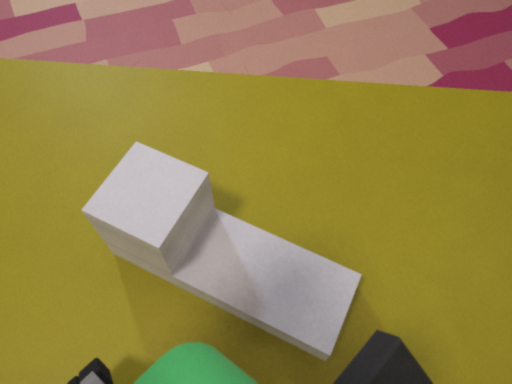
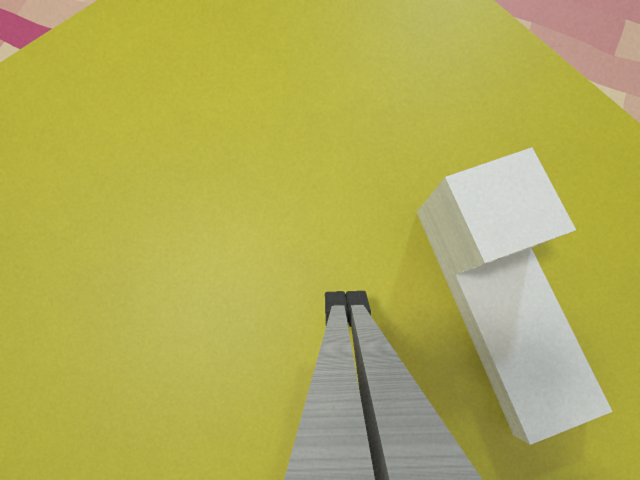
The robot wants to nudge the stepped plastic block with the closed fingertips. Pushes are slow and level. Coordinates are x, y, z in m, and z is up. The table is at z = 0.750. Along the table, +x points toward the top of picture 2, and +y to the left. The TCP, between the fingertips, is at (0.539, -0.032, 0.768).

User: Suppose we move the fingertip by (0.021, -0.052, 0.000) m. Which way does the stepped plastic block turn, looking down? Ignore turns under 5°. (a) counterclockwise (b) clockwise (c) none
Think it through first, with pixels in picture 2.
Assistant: The push goes from (345, 299) to (465, 250).
In picture 2, it goes mostly right.
The center of mass is at (499, 266).
The push's line passes above the center of mass.
Pushing right, above the center of mass, turns it clockwise.
Answer: b
